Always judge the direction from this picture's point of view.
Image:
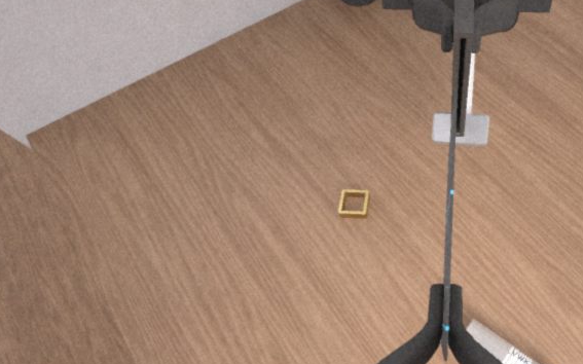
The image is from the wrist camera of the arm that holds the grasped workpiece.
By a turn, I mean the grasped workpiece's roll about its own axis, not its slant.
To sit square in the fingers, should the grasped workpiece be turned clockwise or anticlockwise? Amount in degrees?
anticlockwise, 1.8 deg
